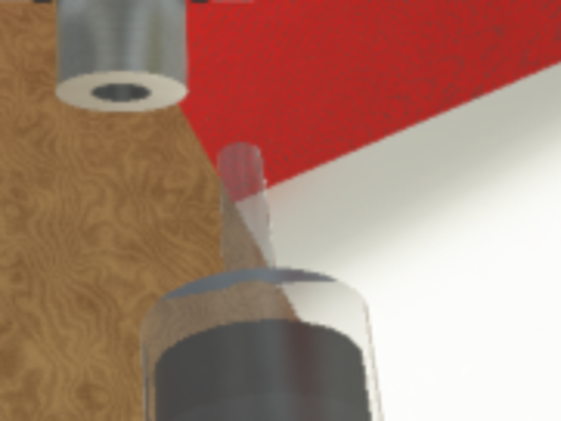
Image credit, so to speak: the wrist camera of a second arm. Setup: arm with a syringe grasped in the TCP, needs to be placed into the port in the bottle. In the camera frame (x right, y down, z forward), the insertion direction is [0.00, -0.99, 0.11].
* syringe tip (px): [239, 155]
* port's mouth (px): [121, 92]
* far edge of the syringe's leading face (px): [239, 167]
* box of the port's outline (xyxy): [90, 83, 151, 101]
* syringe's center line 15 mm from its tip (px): [252, 304]
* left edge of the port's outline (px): [90, 93]
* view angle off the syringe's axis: 53.9 deg
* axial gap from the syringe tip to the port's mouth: 7.2 mm
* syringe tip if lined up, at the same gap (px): [121, 168]
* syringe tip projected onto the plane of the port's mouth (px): [238, 75]
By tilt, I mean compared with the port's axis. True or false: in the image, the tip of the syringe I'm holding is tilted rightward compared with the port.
False
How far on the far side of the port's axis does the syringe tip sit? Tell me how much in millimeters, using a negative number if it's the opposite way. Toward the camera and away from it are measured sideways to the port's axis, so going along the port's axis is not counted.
-4.4
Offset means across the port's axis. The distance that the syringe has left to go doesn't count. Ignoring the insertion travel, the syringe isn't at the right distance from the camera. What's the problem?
It's too close to the camera.
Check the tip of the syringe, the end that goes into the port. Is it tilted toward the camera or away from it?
Away from it
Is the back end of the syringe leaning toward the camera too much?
Yes
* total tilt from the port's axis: 22.0 deg
